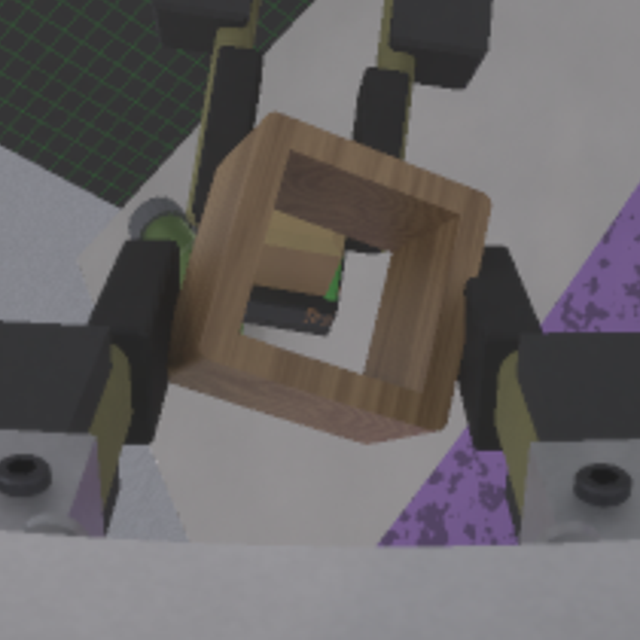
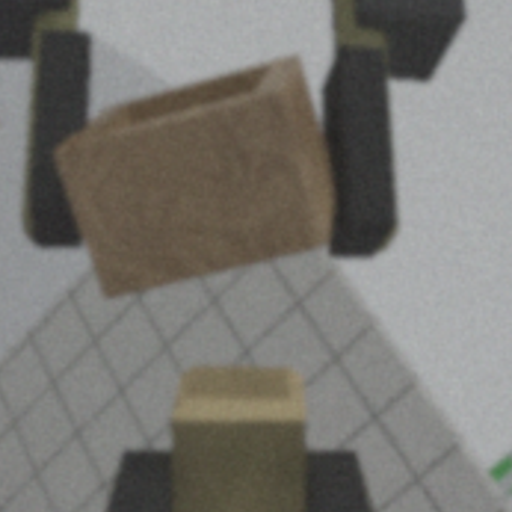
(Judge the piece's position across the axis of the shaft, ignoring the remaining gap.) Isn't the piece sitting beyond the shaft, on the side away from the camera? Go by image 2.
Yes
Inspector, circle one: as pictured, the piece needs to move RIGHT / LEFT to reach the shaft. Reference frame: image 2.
Right
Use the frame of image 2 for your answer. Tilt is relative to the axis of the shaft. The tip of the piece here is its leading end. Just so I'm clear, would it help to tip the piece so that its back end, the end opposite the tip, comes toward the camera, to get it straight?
No
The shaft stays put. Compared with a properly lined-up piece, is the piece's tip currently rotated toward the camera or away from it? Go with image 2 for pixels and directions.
The tip is rotated 4° away from the camera.
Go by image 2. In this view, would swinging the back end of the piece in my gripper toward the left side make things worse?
Yes
